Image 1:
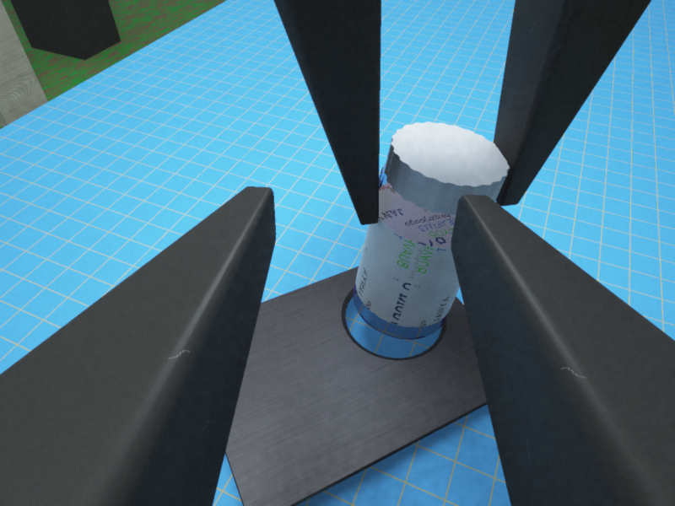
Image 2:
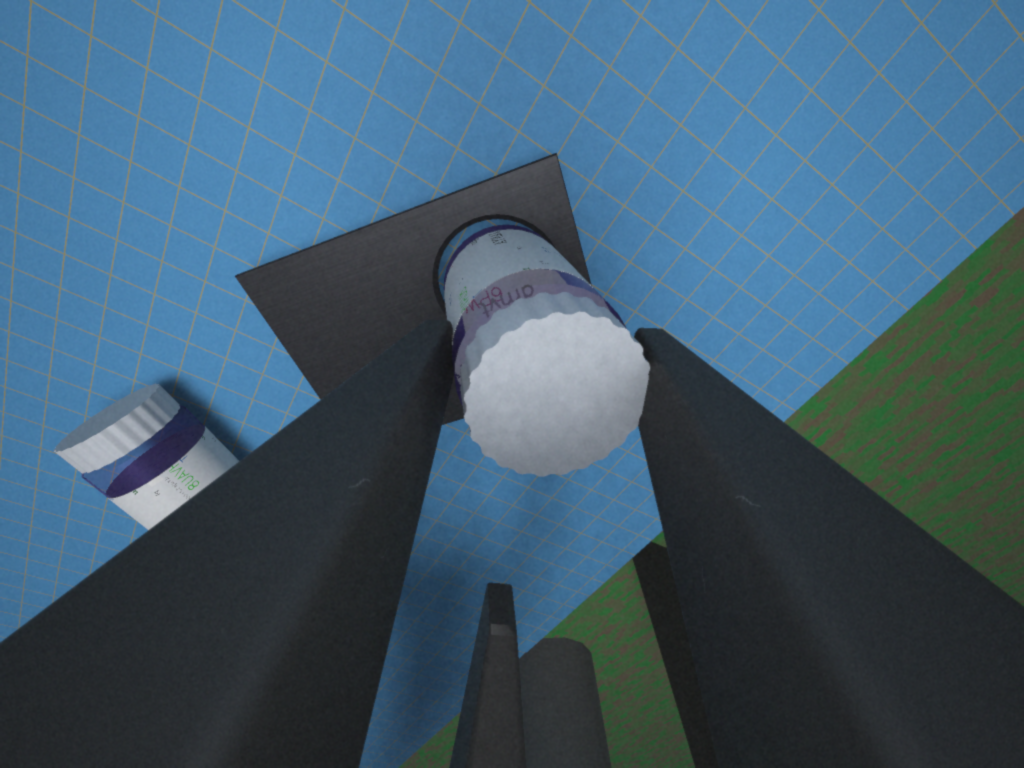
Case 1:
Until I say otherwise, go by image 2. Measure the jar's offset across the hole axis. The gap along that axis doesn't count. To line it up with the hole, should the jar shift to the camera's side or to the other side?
the other side
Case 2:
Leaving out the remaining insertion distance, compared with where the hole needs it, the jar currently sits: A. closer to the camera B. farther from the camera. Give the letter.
A
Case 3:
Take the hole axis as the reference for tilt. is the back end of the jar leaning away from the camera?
no
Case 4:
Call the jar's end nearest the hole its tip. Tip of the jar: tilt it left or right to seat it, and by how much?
Right by 8°
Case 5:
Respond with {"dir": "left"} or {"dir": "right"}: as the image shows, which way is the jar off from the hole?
{"dir": "right"}
